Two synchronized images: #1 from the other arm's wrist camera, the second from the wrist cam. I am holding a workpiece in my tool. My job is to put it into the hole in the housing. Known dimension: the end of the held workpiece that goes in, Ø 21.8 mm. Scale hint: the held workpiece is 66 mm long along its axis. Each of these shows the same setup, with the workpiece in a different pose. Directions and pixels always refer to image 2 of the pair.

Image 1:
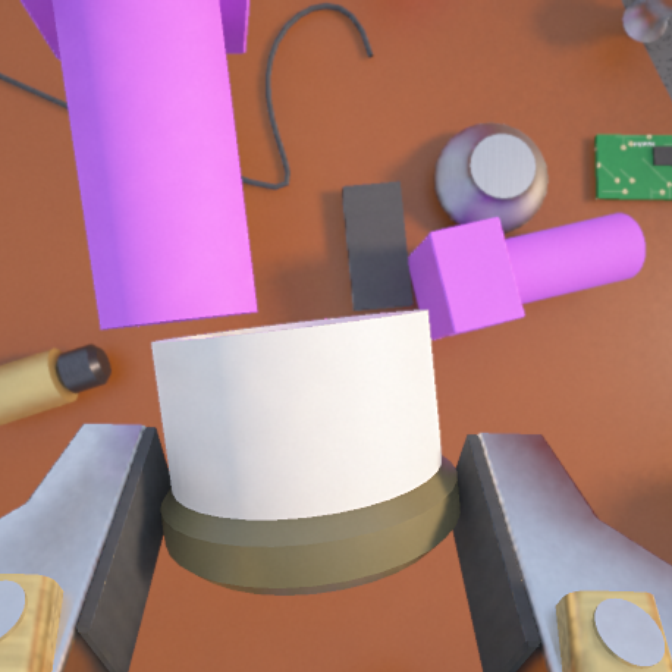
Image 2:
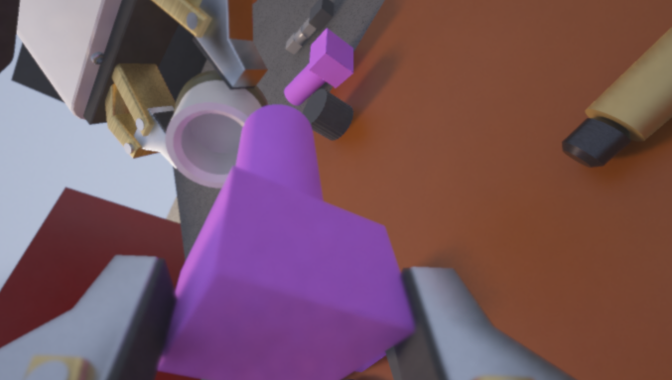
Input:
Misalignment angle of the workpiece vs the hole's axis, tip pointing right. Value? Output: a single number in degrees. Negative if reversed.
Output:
0

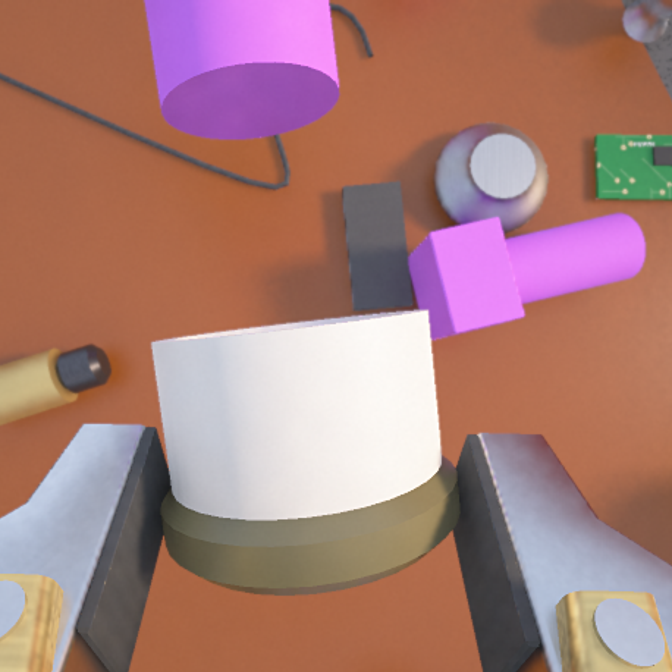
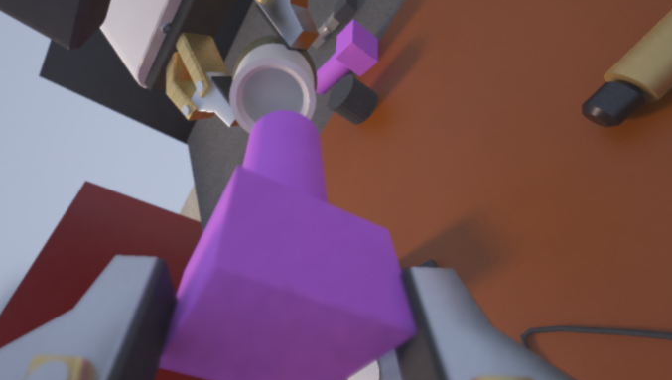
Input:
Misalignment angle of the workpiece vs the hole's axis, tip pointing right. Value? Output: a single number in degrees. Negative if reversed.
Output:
0

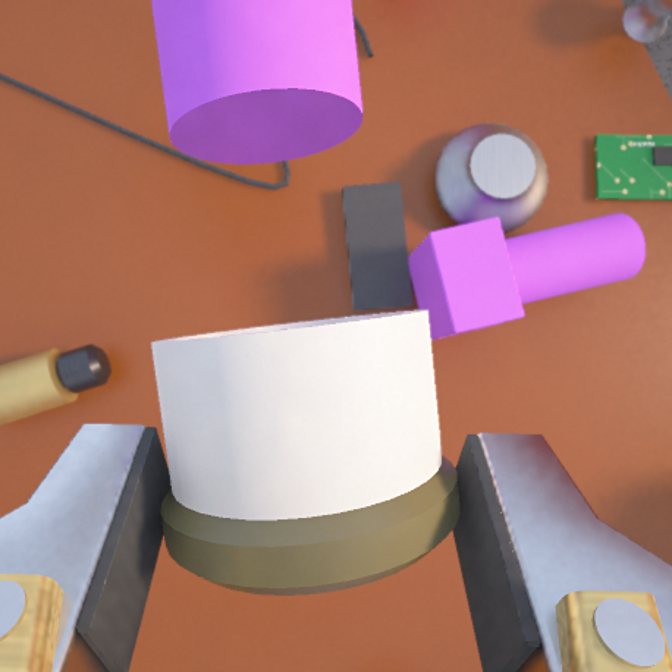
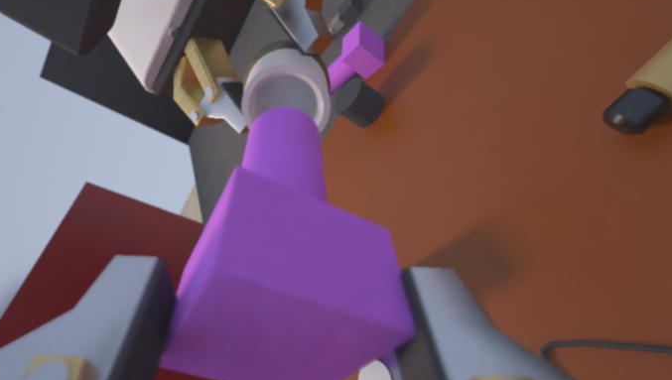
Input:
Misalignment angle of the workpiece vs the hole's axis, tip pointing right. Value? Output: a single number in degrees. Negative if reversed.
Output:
0

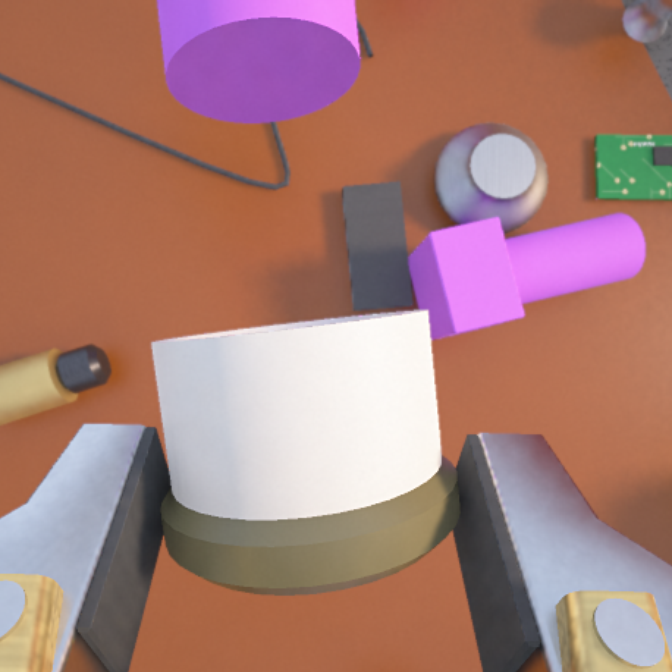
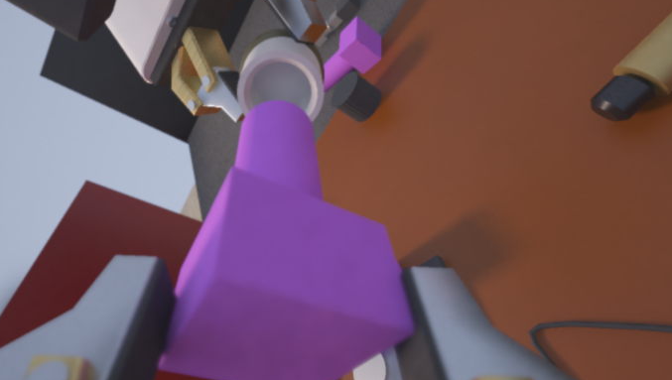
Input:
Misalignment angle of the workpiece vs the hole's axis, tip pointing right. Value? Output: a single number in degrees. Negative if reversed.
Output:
-2

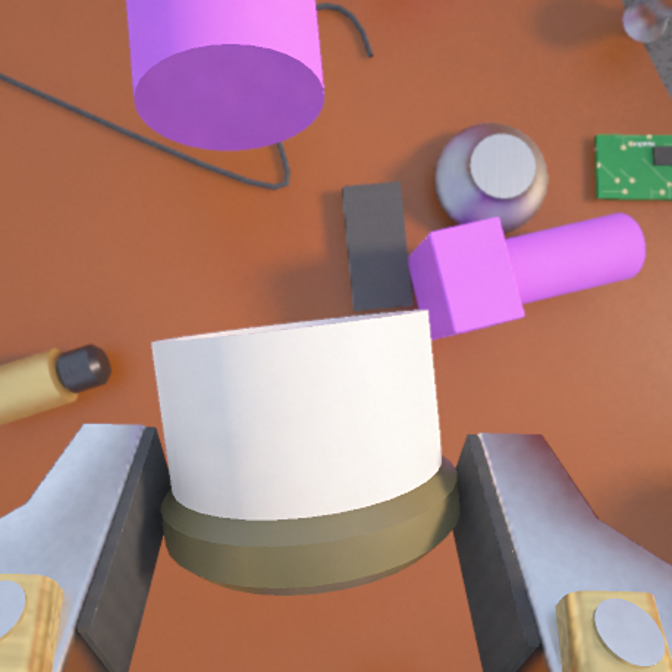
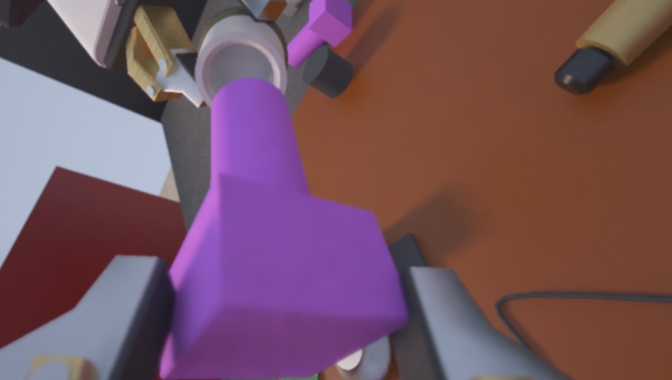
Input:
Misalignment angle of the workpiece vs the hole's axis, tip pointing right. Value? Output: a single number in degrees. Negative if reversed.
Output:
-6

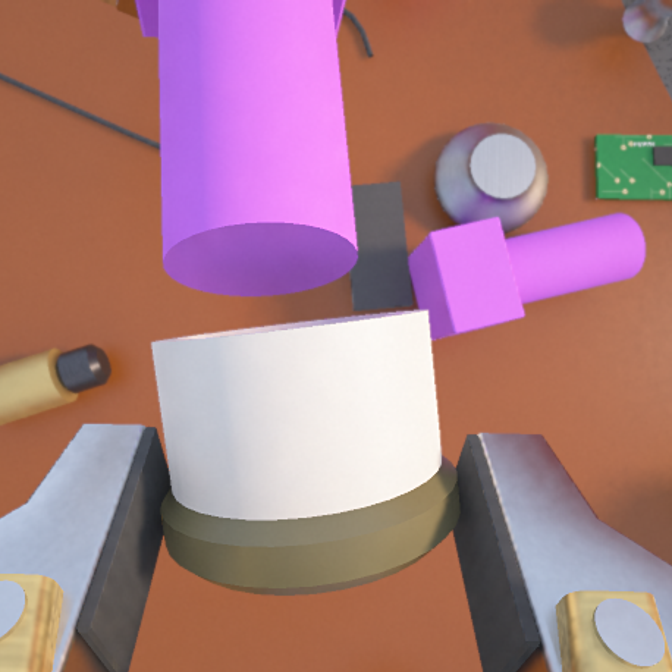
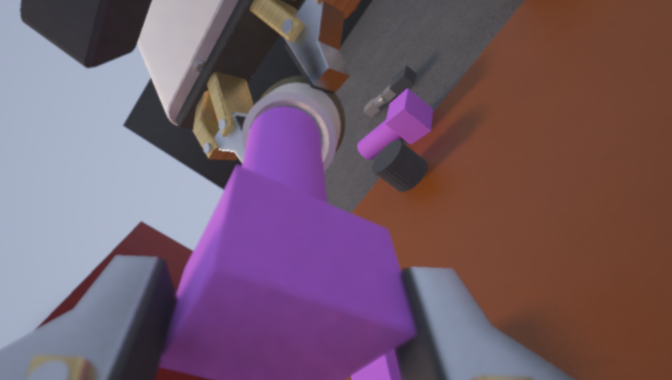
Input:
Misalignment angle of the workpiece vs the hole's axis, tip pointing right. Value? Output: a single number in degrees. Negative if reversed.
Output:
-11
